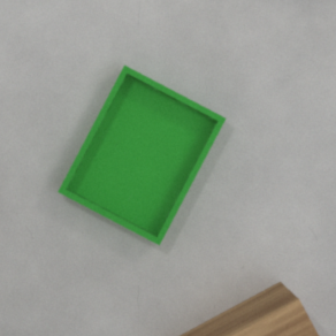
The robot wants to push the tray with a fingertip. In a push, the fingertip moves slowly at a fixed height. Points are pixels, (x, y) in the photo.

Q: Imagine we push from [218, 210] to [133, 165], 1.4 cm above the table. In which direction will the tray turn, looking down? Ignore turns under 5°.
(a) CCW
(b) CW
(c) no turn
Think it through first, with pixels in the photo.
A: In the photo, it goes mostly left.
The center of mass is at [141, 155].
The push's line passes below the center of mass.
Pushing left, below the center of mass, turns it clockwise.
Answer: b
